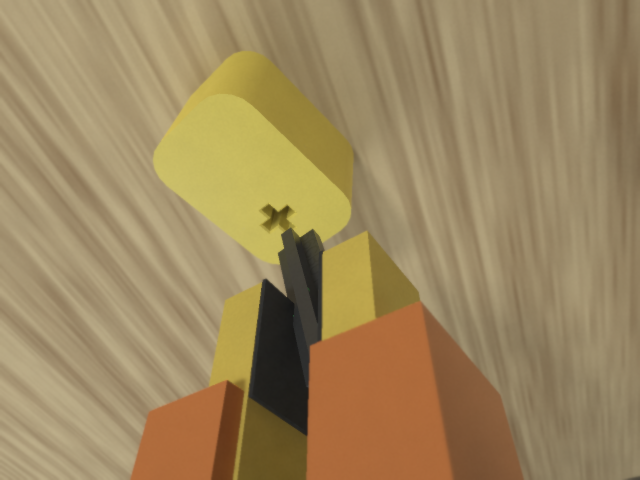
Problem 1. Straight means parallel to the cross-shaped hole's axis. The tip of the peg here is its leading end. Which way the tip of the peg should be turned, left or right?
It should be turned to the right.

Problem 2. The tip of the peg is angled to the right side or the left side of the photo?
It is angled to the left side.

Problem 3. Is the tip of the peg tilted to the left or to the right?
The tip is tilted to the left.

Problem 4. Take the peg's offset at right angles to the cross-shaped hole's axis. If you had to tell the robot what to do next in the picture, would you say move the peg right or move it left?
I'd say move it left.

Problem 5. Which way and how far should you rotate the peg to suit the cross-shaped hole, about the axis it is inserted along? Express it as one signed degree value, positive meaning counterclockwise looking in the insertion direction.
+9°

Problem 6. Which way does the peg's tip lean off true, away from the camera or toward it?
Away

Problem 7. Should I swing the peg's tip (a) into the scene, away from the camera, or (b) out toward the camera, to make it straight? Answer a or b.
b

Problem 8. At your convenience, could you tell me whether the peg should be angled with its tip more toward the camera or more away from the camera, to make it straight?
Toward

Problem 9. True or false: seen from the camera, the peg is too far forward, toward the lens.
True

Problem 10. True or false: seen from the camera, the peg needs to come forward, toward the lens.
False
